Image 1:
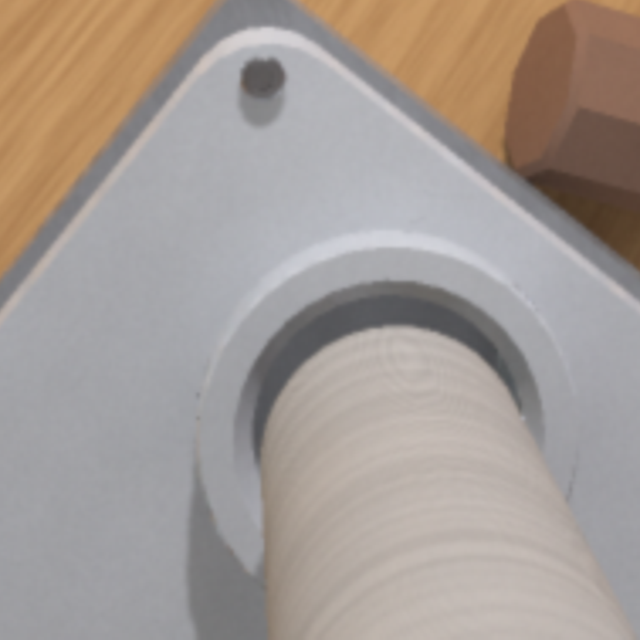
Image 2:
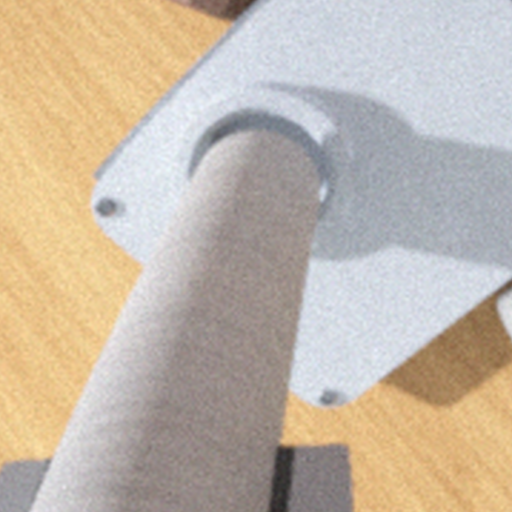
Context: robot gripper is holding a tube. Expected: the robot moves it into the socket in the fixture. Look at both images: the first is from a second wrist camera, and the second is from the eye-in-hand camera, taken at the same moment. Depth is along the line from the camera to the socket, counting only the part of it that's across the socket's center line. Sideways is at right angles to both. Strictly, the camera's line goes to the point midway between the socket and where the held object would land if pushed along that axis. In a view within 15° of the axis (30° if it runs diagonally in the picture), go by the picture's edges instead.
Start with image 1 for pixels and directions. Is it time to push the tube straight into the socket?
Yes. It's lined up and straight, so guide it straight in.
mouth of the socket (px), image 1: x=389, y=438
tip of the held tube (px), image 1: x=394, y=460
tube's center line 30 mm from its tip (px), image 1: x=426, y=581
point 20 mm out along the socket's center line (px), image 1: x=408, y=504
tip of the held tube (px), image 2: x=257, y=190
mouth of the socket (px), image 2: x=261, y=178
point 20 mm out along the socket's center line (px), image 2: x=248, y=212
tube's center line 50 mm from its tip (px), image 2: x=220, y=298
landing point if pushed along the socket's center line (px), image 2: x=261, y=179
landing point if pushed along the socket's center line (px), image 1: x=388, y=438
